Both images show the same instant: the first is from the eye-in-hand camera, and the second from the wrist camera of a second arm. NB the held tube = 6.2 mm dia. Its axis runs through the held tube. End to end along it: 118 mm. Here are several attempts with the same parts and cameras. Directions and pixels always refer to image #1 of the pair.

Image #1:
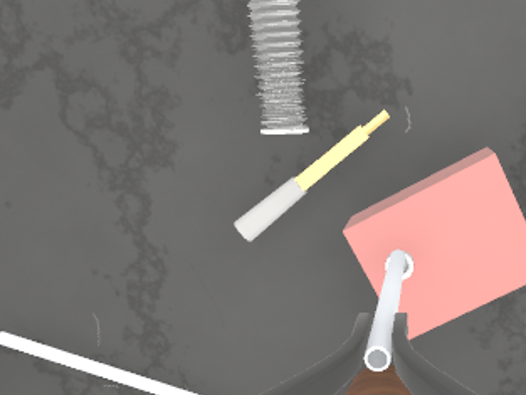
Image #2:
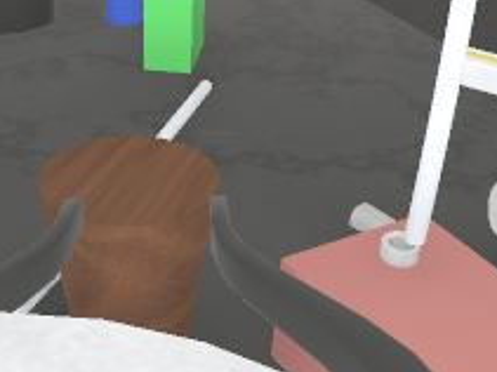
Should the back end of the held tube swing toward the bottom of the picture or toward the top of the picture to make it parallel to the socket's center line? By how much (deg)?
2° down

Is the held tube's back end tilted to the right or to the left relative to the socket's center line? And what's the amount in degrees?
0°

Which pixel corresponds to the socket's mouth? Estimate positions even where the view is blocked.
(399, 266)

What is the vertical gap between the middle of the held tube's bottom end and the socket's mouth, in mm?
0.5

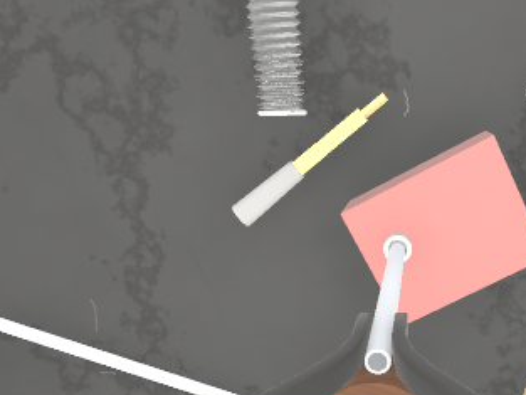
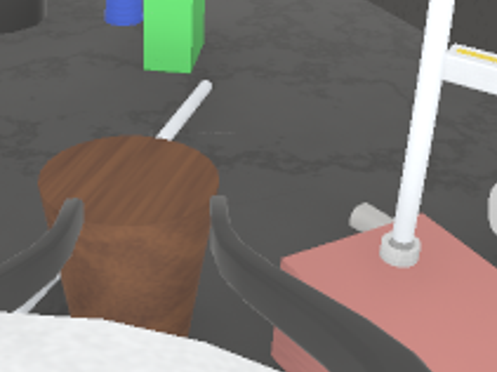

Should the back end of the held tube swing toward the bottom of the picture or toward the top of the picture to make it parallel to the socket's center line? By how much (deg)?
0°

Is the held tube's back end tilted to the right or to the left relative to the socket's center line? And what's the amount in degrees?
0°

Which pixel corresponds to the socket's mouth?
(397, 249)

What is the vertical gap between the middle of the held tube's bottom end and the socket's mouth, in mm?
1.7

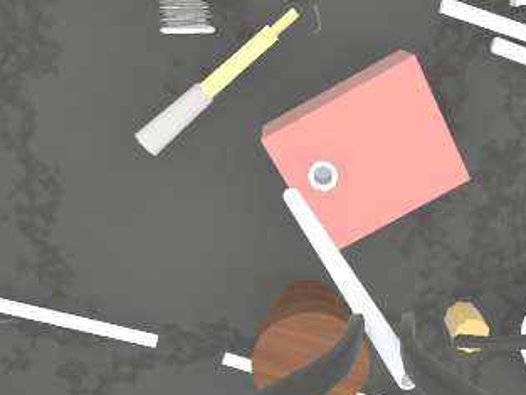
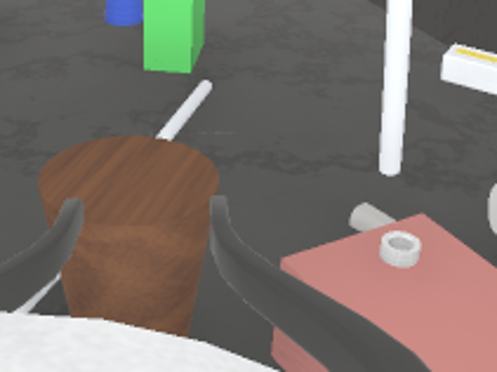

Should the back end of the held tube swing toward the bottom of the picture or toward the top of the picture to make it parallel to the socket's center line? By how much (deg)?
8° up

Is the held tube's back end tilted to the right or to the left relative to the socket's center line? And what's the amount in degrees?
13° right

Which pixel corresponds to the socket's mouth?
(323, 176)

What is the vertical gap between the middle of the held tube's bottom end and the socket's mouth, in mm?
17.0

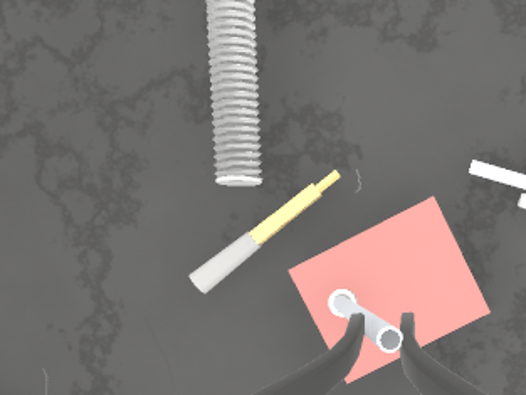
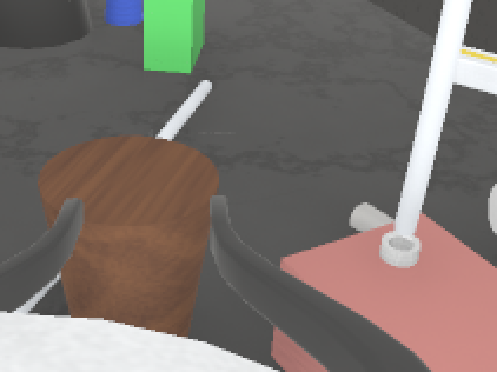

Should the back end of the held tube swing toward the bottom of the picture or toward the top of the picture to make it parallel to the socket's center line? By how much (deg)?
2° up

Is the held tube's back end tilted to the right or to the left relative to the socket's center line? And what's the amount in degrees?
13° right

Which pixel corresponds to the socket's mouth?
(342, 302)

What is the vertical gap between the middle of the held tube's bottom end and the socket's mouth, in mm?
4.8

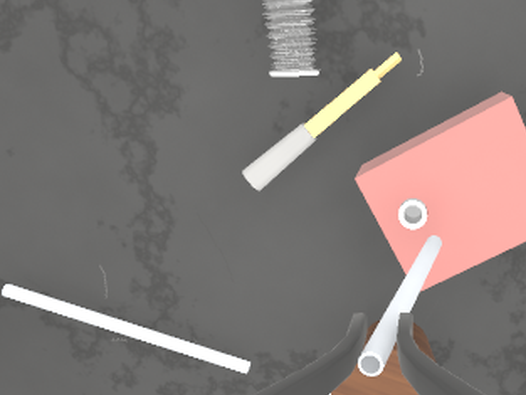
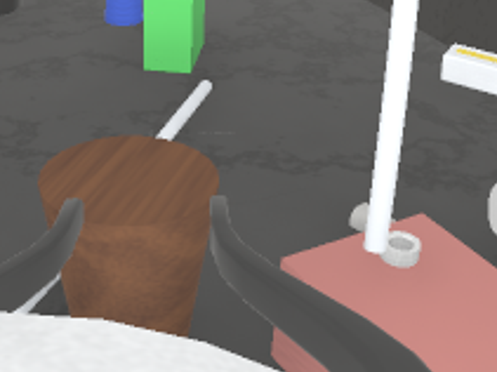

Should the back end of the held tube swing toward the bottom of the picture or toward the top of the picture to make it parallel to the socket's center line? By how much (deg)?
1° down

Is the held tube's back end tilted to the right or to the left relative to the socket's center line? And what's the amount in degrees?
8° left

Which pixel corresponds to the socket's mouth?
(412, 215)

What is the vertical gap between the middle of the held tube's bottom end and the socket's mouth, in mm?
3.9
